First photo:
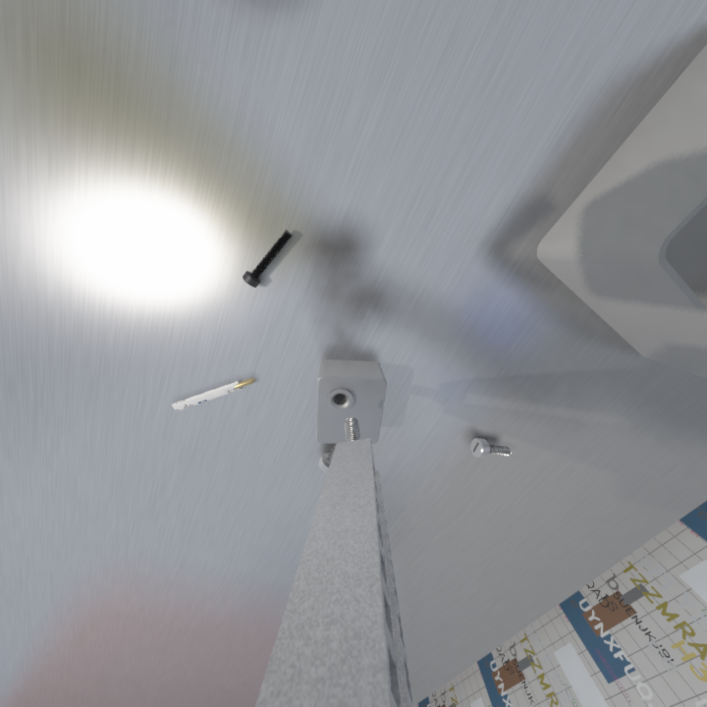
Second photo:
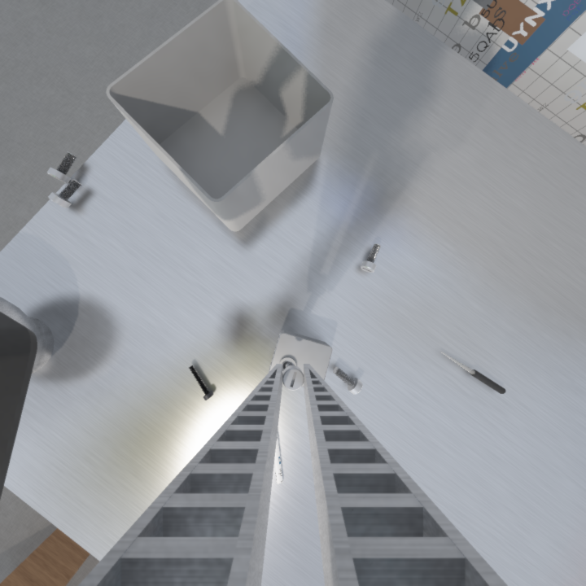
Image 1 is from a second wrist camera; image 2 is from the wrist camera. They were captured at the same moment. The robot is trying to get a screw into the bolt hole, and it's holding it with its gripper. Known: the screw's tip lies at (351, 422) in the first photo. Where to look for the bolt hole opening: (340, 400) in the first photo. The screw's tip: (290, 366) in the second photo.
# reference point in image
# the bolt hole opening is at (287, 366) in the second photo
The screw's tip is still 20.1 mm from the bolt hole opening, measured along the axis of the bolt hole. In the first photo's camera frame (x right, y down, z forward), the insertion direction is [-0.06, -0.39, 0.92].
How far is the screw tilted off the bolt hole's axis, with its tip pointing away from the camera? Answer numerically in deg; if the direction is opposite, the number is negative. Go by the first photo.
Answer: -3

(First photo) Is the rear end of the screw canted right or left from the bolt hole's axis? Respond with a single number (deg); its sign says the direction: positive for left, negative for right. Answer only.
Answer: -1

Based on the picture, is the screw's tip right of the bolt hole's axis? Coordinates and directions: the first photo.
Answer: yes
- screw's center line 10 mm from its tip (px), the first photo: (352, 435)
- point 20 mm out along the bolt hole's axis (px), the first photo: (340, 421)
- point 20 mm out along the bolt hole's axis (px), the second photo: (287, 373)
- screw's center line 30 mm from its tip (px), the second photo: (293, 379)
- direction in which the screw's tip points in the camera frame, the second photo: [-0.09, 0.08, 0.99]
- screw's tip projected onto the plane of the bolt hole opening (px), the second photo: (289, 360)
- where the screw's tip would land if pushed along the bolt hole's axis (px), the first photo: (349, 401)

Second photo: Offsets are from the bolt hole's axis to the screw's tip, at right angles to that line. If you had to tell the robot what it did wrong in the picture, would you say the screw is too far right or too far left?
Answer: I'd say it's too far right.

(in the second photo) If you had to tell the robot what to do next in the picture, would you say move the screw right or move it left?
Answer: I'd say move it left.

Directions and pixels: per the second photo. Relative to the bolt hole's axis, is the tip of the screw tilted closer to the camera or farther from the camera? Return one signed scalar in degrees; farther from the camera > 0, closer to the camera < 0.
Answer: 0
